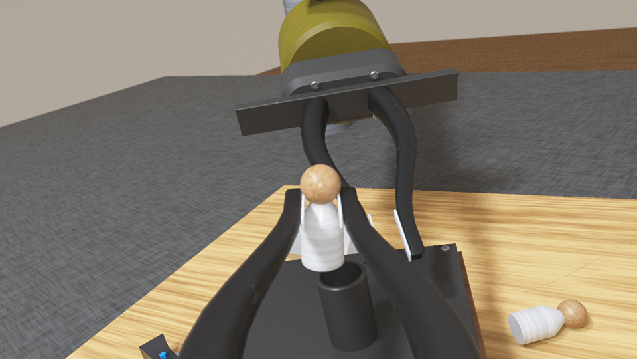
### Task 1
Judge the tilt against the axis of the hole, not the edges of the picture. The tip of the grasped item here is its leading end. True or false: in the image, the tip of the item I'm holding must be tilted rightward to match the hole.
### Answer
True
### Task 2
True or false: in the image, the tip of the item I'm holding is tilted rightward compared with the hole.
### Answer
False
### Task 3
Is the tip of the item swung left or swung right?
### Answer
It's swung left.
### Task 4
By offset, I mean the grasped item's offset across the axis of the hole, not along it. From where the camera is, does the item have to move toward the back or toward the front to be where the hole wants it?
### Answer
back
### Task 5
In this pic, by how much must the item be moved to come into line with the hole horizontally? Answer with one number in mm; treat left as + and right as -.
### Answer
-5.3 mm
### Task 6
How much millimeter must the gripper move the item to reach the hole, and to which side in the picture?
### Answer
5.3 mm to the right
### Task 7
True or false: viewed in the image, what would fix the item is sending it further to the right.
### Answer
True
